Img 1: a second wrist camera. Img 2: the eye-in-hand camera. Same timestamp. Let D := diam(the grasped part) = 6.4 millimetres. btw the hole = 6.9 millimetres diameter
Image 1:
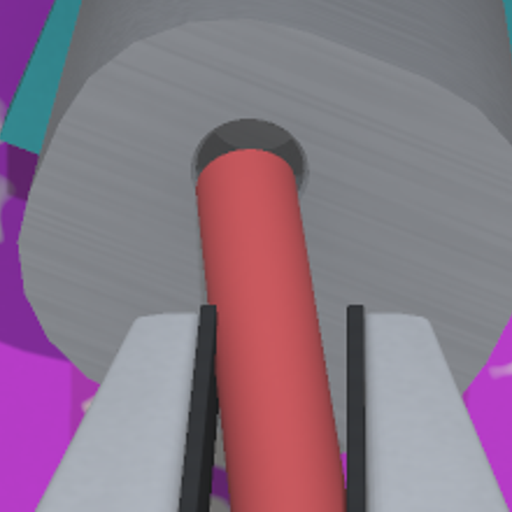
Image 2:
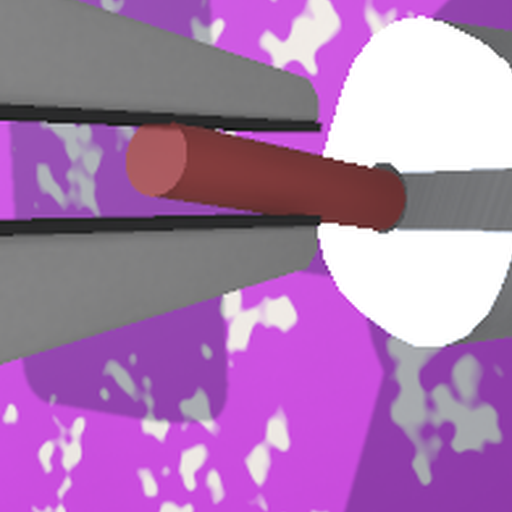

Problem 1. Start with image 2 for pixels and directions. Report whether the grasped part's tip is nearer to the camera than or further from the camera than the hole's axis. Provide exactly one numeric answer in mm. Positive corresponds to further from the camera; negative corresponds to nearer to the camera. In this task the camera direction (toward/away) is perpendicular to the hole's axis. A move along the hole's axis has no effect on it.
-1

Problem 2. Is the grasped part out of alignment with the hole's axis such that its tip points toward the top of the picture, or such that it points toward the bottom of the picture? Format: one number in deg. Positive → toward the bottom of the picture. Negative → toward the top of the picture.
7

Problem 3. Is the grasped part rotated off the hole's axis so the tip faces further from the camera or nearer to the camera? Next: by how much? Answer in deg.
further, 14°

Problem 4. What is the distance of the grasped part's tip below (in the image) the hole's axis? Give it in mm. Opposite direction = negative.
0

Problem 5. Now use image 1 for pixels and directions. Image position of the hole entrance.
(249, 171)

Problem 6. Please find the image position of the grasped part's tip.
(245, 187)

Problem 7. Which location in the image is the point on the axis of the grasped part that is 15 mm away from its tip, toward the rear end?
(269, 360)

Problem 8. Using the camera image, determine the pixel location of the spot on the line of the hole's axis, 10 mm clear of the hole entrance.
(243, 251)

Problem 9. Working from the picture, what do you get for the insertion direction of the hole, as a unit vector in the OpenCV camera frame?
[0.00, -0.36, 0.93]

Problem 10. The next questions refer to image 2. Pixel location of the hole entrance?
(382, 197)

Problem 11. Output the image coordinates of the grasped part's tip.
(379, 200)

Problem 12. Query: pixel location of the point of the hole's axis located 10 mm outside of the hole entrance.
(301, 198)

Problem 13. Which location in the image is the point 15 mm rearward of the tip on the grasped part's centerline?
(279, 181)

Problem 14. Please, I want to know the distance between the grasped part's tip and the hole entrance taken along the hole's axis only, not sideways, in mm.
1 mm

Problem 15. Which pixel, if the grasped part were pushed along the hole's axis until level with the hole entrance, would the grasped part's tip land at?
(386, 200)

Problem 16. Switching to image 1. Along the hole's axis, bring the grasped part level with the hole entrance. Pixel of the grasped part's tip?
(246, 180)

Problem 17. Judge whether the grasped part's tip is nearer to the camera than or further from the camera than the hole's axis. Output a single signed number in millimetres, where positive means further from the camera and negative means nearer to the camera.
1

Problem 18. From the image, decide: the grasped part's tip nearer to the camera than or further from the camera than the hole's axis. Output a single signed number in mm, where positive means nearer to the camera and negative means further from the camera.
-1
